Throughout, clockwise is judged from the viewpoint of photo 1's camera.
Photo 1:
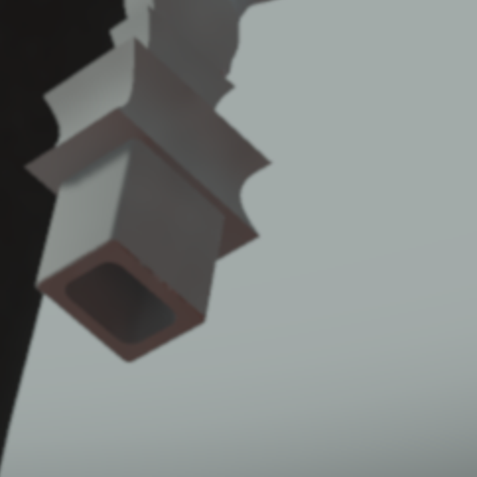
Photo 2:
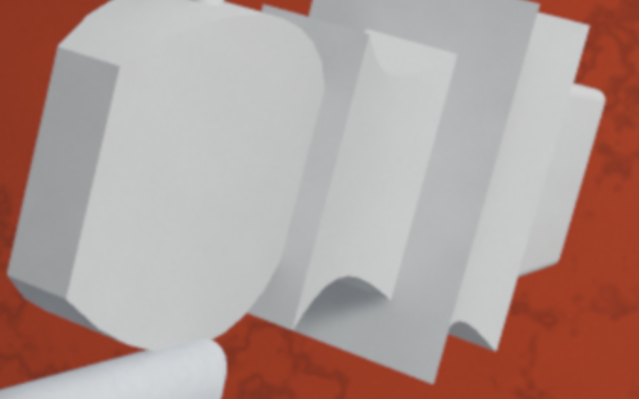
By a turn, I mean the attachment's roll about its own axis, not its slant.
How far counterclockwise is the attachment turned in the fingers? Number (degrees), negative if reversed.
18

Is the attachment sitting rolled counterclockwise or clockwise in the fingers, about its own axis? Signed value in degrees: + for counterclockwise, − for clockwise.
18

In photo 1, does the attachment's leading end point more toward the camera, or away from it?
Toward
